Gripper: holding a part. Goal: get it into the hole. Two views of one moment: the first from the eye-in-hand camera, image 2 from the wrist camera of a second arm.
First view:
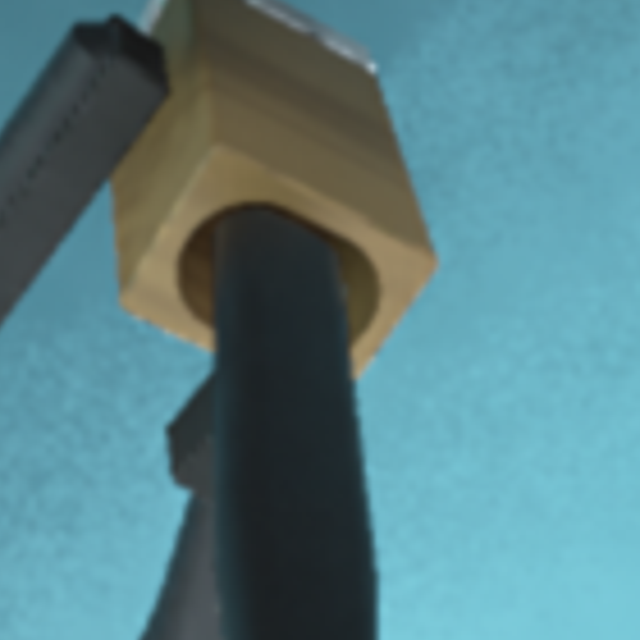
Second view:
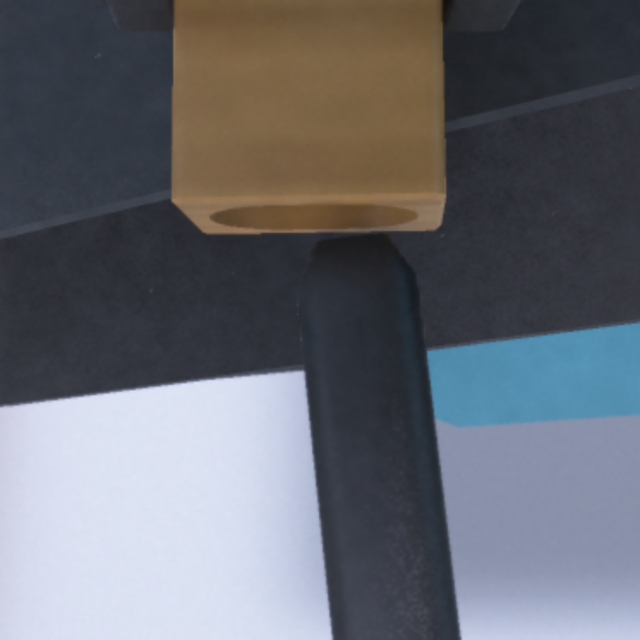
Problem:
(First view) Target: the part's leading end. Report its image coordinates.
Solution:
(275, 235)

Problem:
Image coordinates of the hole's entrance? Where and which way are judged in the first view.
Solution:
(279, 284)

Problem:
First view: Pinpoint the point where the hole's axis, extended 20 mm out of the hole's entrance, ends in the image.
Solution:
(306, 418)

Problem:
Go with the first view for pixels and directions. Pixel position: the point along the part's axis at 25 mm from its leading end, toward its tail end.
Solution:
(284, 385)

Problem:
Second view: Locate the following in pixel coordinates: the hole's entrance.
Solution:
(313, 217)

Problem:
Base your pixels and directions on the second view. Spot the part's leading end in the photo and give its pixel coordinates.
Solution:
(351, 238)

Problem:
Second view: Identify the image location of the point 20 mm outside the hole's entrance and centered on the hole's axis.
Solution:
(314, 457)

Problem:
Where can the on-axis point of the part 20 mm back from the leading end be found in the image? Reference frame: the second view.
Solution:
(377, 469)

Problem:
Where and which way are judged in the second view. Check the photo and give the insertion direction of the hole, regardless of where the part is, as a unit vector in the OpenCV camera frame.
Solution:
[0.00, -0.99, 0.16]

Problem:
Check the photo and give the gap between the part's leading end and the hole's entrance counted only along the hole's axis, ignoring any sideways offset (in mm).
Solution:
1

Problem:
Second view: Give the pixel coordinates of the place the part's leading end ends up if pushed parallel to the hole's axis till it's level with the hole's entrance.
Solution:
(351, 225)

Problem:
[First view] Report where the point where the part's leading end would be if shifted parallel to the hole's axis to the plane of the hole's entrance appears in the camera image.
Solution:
(274, 228)

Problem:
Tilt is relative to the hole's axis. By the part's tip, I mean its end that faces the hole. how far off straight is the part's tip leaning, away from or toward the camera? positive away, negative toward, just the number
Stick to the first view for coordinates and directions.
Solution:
+5°

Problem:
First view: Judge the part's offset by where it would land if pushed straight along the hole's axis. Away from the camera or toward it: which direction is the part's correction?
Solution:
Away from the camera.

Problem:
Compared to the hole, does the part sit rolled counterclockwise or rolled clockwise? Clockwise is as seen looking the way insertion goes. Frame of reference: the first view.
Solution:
Counterclockwise

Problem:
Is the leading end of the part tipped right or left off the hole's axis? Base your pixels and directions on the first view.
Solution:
Right

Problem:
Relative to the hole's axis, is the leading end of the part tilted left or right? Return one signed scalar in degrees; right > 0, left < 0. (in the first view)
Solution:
+3

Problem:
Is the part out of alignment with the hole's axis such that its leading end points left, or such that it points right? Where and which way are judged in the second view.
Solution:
Left
